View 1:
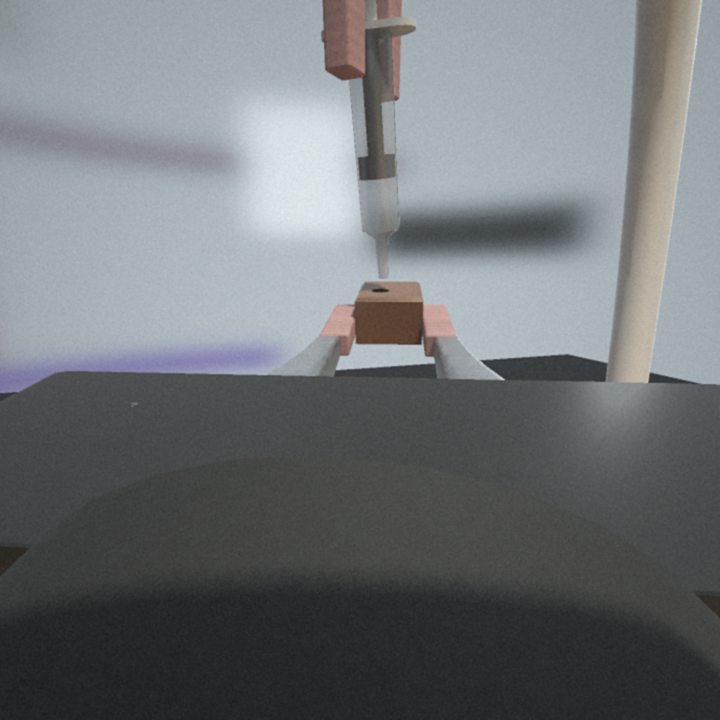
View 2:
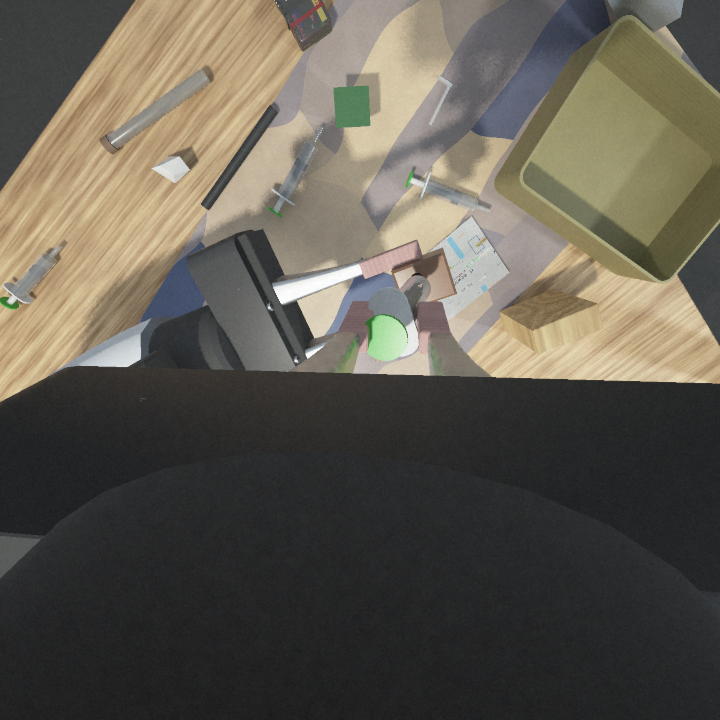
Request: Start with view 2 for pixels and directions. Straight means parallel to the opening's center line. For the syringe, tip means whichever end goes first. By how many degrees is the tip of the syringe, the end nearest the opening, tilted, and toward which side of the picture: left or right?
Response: 8° to the right
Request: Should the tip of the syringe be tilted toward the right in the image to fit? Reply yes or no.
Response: no
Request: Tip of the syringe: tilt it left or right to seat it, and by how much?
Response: Left by 8°
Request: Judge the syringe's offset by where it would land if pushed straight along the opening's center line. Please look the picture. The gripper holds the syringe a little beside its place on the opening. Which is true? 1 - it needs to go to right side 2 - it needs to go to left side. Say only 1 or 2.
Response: 2
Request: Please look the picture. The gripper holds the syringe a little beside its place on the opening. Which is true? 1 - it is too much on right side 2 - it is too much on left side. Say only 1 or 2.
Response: 1
